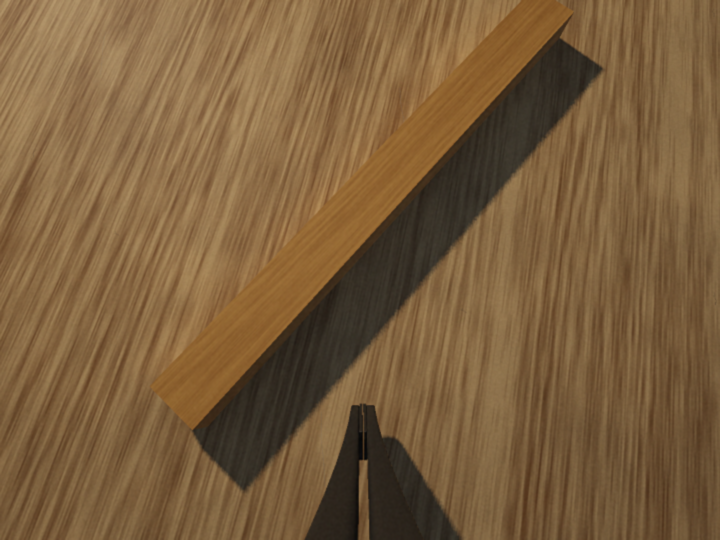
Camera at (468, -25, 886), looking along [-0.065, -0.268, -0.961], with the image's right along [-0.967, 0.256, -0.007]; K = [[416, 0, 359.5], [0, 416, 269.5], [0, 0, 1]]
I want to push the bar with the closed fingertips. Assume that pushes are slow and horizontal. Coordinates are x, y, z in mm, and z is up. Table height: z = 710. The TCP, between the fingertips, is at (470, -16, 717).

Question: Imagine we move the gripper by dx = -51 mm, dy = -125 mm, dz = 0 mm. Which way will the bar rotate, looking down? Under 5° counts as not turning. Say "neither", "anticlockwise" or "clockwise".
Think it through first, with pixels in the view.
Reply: The push goes from (363, 415) to (399, 117).
In the view, it goes mostly up.
The center of mass is at (388, 182).
The push's line passes through the center of mass.
Pushing up, through the center of mass, slides it with almost no turn.
Answer: neither
